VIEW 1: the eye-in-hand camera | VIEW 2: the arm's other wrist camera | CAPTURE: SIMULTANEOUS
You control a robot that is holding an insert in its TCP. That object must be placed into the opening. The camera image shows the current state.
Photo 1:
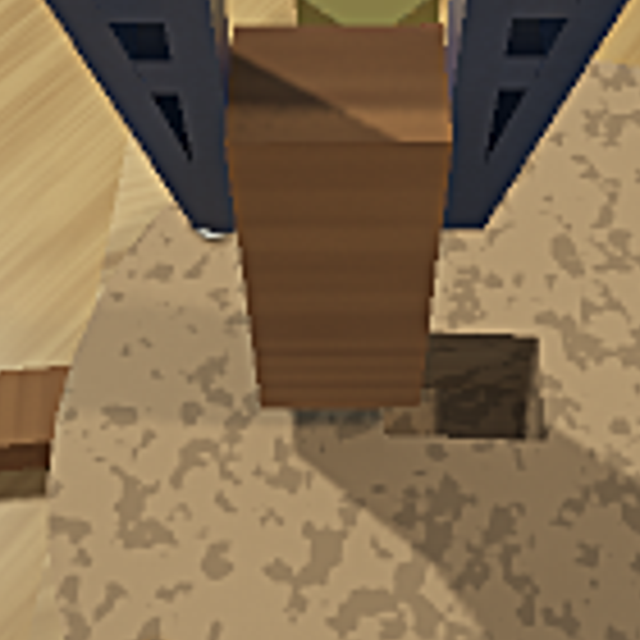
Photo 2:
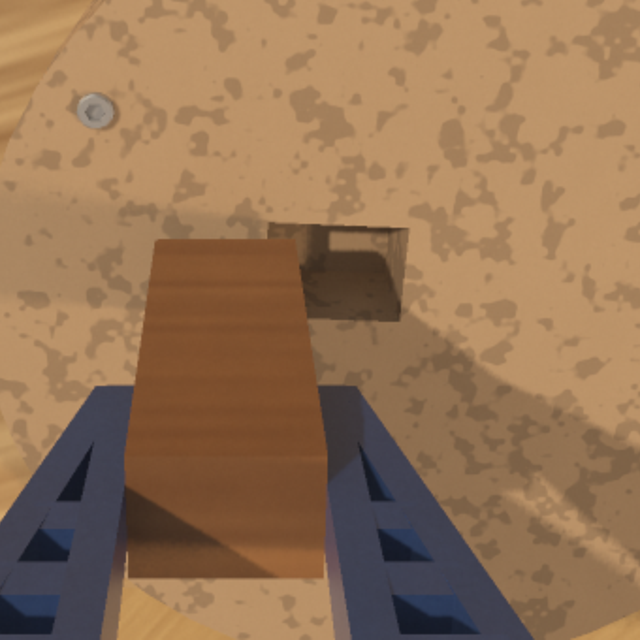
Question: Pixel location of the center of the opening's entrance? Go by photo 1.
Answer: (462, 384)
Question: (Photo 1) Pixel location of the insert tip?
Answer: (339, 356)
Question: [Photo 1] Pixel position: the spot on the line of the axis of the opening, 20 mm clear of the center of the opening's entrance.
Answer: (480, 291)
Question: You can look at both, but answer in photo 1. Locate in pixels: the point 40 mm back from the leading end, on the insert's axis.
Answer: (338, 119)
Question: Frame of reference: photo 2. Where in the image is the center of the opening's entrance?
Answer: (334, 273)
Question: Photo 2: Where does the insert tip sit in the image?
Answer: (225, 285)
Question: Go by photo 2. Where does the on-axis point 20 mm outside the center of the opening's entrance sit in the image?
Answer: (351, 352)
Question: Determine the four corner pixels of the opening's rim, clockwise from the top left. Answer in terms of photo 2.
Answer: (268, 222), (409, 228), (399, 322), (262, 316)
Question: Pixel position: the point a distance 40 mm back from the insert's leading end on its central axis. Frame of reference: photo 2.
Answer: (226, 485)
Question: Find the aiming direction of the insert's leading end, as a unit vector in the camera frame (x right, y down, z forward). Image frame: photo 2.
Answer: [0.00, -0.32, 0.95]
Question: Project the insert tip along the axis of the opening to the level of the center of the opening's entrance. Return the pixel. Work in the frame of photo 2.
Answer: (225, 267)
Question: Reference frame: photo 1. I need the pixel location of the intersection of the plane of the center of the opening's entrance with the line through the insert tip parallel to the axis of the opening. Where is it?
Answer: (339, 378)
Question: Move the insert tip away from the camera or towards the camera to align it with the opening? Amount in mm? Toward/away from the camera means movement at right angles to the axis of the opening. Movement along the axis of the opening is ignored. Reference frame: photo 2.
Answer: Away, 2.4 mm
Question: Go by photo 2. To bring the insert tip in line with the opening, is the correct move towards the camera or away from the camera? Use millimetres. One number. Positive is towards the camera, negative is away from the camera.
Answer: -2.4
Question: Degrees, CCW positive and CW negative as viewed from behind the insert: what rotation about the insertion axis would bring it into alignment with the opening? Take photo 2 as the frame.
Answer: -3°
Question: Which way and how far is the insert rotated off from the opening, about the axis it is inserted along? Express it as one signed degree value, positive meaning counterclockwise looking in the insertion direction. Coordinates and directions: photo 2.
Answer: +3°
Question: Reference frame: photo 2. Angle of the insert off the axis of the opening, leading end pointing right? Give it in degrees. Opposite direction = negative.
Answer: 0
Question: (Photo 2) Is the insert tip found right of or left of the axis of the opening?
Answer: Left
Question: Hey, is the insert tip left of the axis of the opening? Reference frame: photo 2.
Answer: Yes
